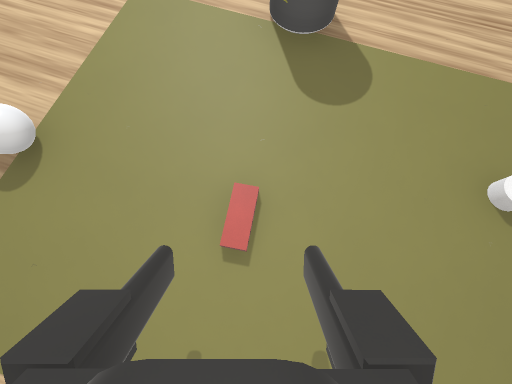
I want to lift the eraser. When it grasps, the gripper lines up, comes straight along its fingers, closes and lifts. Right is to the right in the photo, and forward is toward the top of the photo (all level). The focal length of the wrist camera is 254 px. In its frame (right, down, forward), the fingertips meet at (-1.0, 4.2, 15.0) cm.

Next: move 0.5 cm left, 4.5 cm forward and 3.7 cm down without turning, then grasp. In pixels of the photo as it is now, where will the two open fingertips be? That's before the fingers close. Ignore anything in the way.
(188, 205) and (285, 205)

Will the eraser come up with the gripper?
No.

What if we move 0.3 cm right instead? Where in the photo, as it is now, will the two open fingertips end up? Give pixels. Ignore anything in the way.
(179, 262) and (308, 262)
